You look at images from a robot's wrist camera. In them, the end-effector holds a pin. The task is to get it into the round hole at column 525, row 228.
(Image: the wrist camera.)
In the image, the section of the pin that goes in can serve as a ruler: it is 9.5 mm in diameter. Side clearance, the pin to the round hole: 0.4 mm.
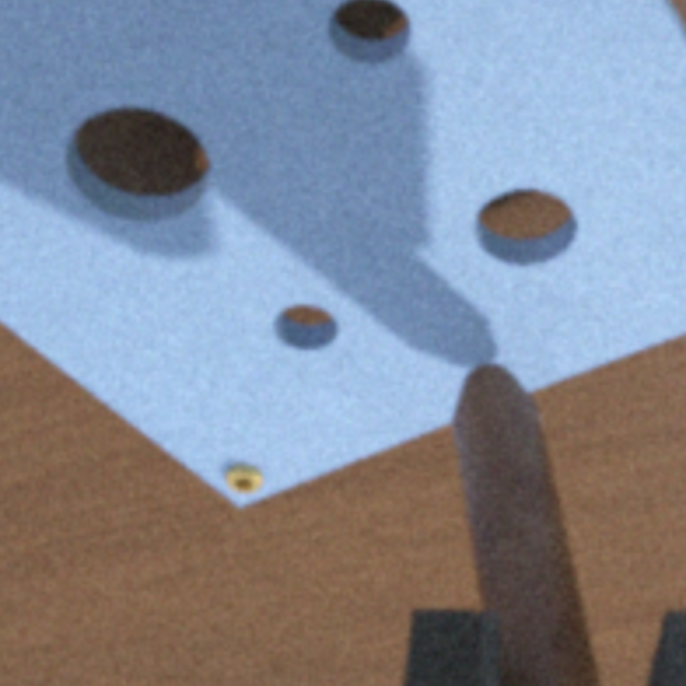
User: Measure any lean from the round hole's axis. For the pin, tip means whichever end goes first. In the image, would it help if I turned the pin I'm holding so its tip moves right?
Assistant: Yes
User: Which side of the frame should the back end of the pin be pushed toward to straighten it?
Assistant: Left
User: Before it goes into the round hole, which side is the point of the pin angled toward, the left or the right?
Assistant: It's angled toward the left.
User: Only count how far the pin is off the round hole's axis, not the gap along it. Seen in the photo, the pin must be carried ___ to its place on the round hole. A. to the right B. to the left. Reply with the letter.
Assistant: A
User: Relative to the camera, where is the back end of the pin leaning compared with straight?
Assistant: Toward the camera
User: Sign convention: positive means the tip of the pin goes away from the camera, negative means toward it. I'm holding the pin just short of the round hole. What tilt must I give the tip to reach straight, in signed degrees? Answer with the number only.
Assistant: -5
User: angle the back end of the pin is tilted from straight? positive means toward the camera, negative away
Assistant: +5°
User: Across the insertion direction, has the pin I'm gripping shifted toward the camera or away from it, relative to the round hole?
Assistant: It has shifted away from the camera.
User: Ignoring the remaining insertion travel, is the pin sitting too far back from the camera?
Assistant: Yes.
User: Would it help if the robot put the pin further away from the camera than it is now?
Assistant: No
